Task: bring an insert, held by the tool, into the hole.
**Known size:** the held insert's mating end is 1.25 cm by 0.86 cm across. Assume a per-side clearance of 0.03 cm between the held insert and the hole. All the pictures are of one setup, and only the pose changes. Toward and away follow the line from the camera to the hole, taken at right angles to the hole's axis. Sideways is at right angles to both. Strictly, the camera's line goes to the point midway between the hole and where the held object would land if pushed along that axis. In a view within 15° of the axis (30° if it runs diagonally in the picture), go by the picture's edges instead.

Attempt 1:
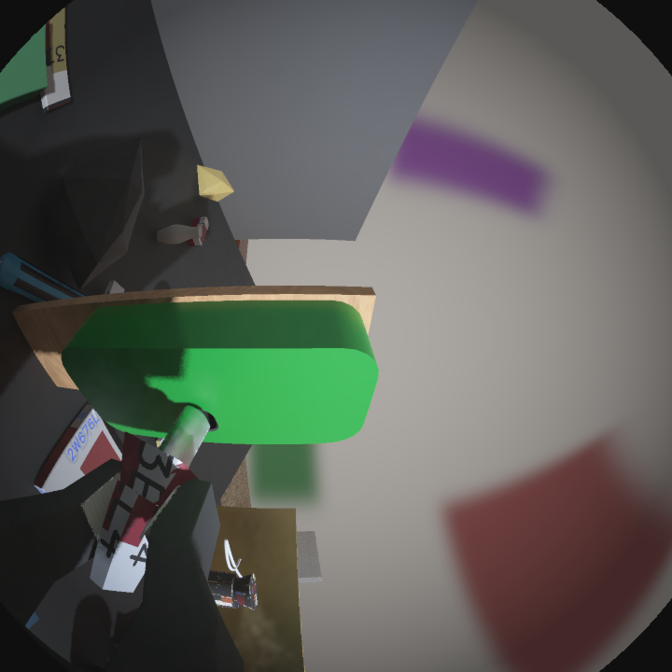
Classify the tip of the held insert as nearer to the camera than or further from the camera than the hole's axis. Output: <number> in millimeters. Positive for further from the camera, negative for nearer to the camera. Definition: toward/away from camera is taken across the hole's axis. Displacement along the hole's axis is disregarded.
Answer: -4
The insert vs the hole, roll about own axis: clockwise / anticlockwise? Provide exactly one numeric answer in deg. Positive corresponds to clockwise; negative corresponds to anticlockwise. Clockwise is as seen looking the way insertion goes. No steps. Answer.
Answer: 0.0
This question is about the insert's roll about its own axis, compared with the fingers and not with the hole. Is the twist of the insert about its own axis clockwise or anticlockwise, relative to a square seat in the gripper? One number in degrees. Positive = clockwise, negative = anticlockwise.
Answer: 0.1
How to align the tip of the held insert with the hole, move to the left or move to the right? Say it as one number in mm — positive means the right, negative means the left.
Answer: 2
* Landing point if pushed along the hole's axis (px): [198, 413]
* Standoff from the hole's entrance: 1 mm

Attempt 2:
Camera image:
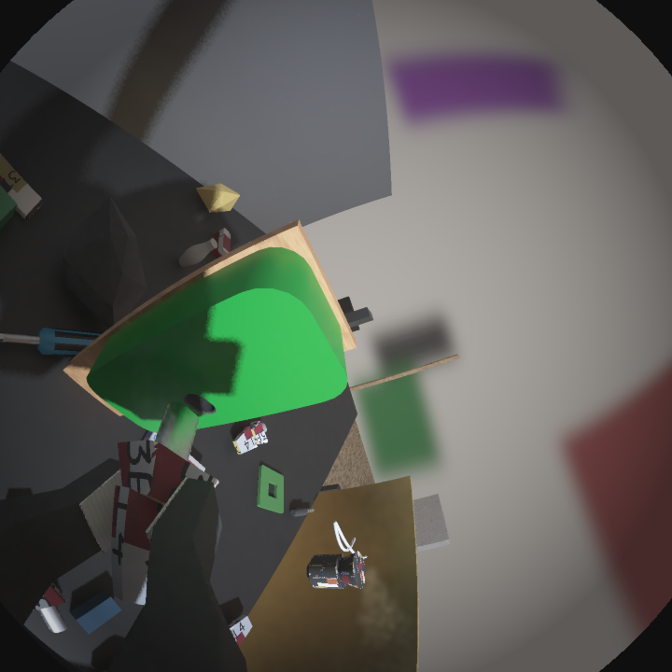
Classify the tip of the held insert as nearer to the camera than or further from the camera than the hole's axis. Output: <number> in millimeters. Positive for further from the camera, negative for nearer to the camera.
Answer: -7
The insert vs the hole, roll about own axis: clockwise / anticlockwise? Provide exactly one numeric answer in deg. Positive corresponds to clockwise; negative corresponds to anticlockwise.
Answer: 1.7
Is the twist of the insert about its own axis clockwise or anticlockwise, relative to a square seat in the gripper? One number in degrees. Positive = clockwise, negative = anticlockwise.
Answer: -24.3
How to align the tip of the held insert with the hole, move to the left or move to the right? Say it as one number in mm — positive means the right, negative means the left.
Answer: 5
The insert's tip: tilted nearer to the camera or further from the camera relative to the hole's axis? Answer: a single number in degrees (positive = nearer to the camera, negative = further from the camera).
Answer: -2.7
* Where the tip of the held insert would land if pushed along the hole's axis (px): [189, 391]
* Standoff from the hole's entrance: 9 mm

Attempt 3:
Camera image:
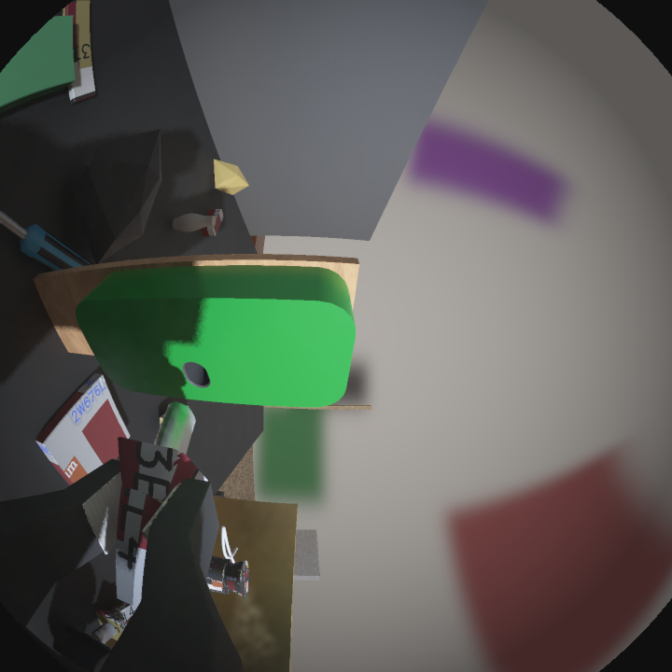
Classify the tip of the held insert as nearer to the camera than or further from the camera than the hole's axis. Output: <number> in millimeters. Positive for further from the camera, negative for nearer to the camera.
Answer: 0
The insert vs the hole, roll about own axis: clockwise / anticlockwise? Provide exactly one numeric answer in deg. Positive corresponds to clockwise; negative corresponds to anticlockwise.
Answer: 0.0
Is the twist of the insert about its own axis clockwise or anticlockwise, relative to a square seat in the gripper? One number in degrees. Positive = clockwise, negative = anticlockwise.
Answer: 0.0
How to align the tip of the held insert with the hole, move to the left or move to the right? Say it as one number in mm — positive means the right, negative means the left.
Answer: 0
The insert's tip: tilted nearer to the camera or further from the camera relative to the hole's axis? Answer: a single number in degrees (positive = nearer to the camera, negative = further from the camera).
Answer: 0.0
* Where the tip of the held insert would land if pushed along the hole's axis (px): [196, 375]
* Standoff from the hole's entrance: 17 mm

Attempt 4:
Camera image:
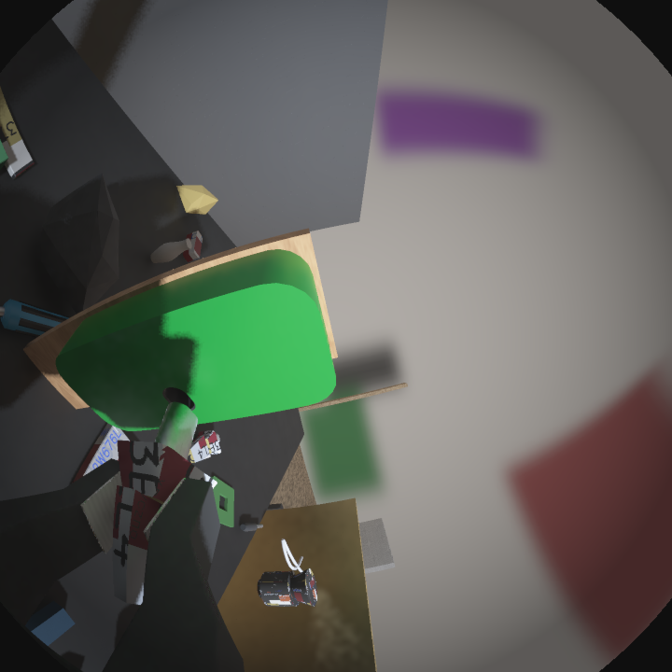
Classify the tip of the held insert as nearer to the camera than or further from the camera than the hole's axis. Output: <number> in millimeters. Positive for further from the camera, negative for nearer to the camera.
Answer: -3
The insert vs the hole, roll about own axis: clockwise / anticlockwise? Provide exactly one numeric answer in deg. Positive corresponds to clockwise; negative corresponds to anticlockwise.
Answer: -1.0
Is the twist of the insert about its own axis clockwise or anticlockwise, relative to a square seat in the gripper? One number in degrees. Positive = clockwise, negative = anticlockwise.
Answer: -15.5
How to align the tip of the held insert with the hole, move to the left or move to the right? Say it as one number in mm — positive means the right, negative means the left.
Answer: -3
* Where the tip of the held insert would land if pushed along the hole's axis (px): [187, 397]
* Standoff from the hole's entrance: 6 mm
